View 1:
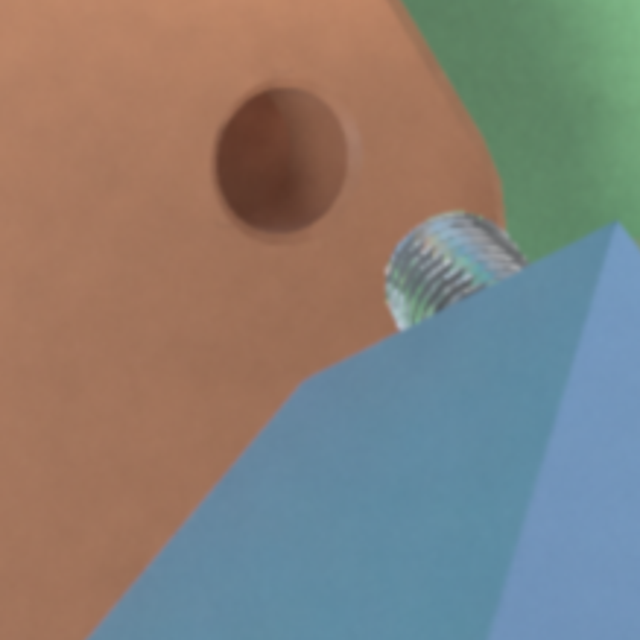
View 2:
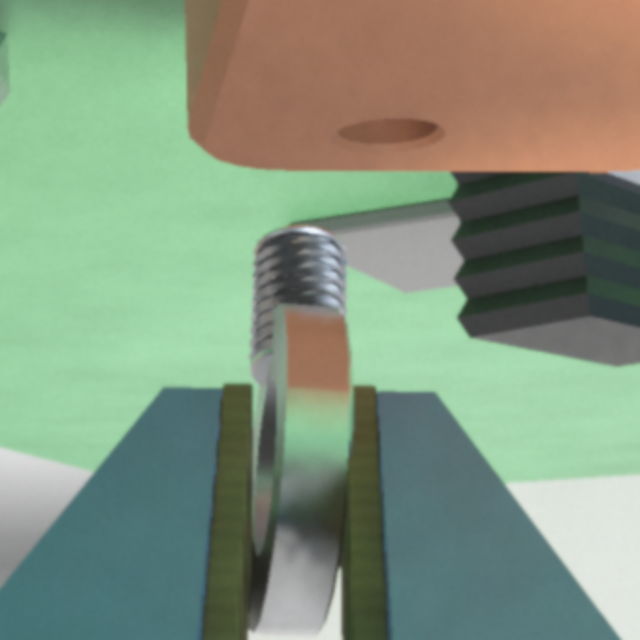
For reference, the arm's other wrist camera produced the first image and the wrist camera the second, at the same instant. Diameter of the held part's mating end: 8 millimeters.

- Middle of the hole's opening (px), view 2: (388, 136)
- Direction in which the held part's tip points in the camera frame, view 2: [0.01, -0.78, 0.63]
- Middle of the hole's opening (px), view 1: (288, 161)
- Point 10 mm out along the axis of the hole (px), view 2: (394, 249)
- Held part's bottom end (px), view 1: (448, 274)
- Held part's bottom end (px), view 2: (300, 249)
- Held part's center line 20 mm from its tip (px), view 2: (296, 466)
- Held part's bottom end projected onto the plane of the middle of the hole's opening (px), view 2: (295, 139)
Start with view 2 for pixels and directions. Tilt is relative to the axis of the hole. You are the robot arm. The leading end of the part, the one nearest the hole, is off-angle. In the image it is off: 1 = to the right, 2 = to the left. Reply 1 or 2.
1
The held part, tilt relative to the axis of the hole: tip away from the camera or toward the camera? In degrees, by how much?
21° away
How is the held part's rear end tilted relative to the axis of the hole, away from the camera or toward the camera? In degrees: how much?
21° toward
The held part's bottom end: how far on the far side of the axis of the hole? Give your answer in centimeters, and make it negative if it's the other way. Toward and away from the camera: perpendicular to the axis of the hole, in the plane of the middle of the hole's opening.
-0.05
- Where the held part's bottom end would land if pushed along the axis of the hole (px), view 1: (367, 257)
